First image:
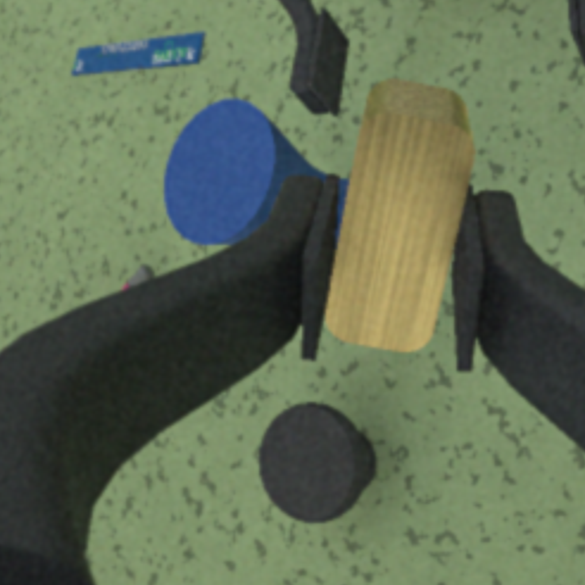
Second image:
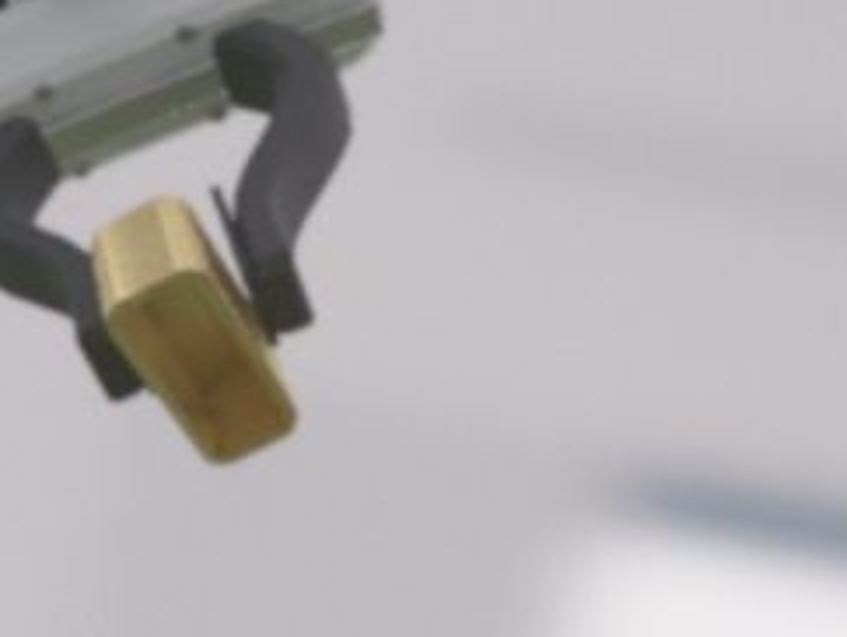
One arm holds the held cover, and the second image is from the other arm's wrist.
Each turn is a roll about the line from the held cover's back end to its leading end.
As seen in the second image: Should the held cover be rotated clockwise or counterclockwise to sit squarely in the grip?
clockwise

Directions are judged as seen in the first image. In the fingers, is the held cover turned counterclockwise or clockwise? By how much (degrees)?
clockwise, 6.9 deg
